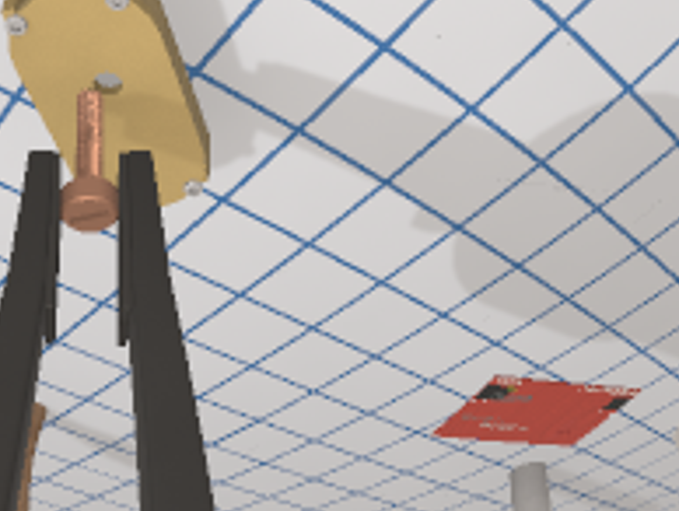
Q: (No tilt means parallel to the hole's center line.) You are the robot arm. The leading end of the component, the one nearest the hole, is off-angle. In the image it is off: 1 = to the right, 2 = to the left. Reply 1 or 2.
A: 2
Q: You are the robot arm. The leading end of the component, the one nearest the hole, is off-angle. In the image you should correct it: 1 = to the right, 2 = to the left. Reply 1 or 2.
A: 1
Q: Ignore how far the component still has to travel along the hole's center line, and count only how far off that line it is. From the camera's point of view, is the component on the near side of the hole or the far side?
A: The far side.
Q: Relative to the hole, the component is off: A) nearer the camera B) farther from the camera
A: B
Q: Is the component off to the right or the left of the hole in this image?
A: The left
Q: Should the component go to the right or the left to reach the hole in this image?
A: The right
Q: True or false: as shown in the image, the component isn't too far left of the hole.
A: False
